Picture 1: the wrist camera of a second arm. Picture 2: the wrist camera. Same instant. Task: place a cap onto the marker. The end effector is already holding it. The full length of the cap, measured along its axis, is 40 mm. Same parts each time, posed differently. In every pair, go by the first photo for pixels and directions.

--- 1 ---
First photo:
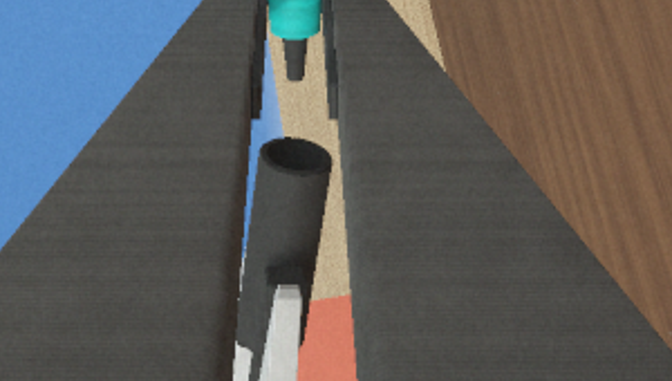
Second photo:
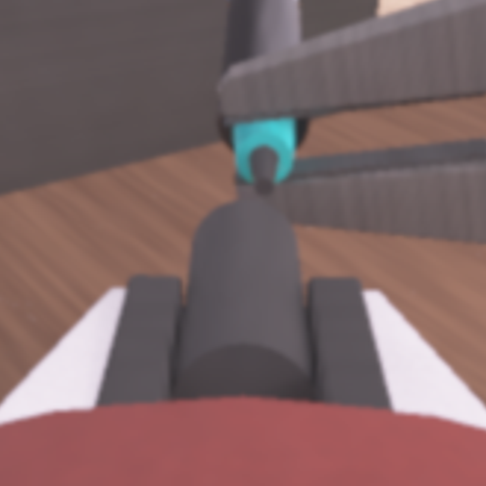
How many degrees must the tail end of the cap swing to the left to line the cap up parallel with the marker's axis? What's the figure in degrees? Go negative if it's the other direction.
-8

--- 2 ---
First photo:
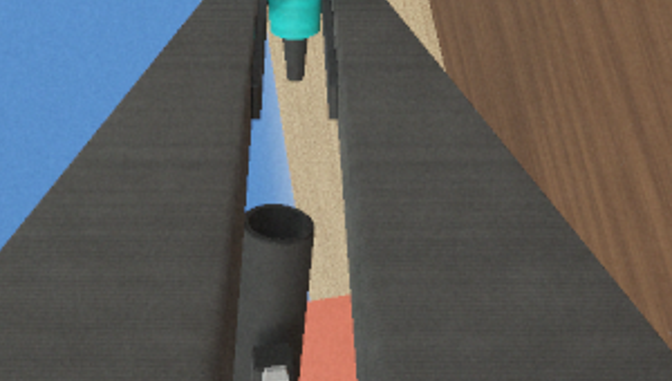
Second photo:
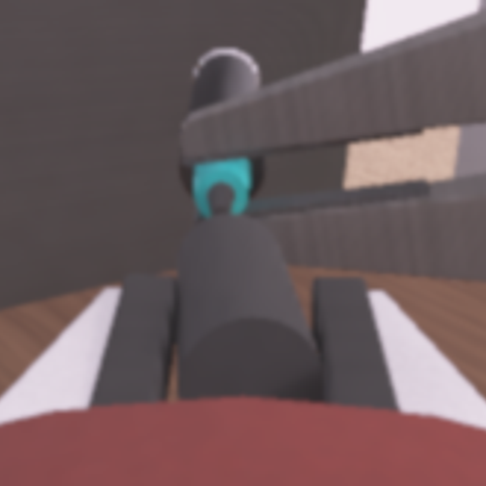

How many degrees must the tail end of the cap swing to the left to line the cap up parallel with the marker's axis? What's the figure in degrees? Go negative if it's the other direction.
-6

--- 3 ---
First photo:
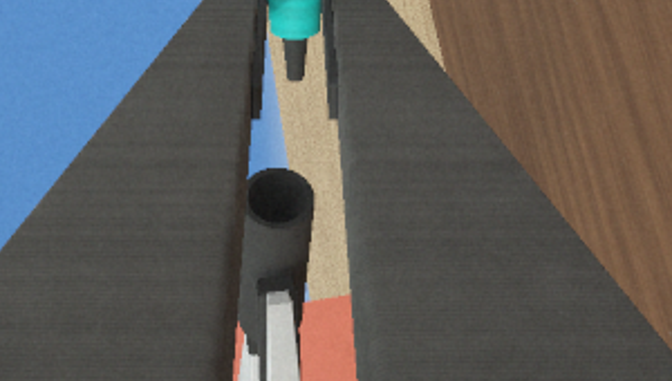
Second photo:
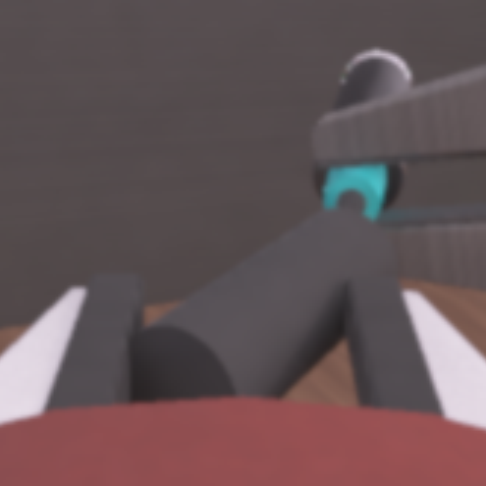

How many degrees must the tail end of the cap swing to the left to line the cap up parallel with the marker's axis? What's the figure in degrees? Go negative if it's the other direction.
-3

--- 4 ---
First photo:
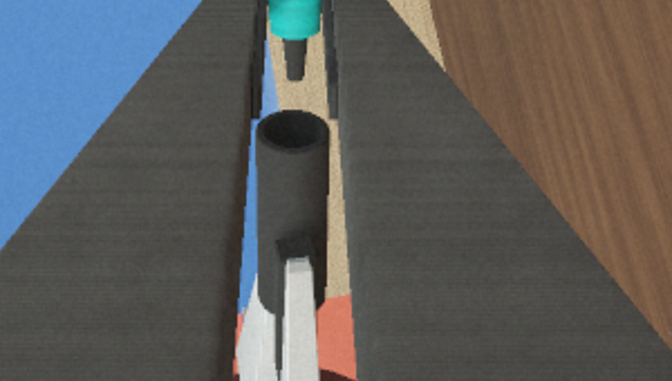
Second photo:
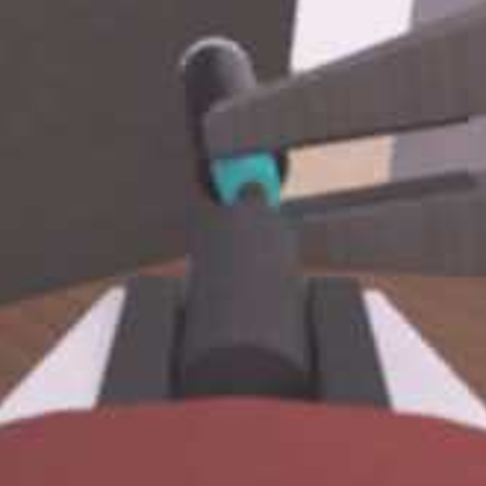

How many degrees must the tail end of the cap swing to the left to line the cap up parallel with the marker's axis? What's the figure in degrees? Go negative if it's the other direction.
-1

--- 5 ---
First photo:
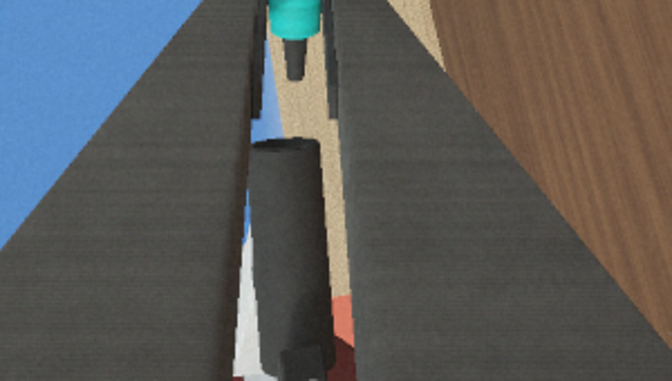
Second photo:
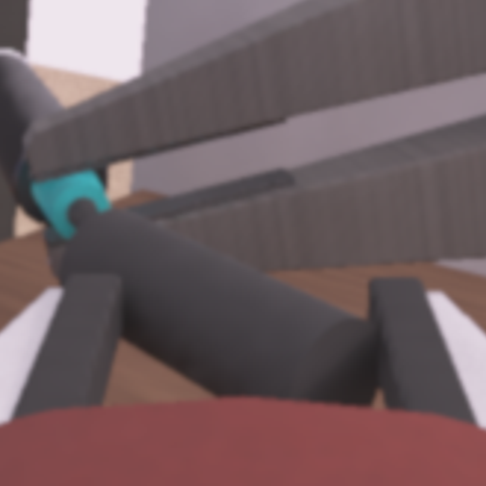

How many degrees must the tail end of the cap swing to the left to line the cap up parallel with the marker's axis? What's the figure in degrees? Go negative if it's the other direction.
4
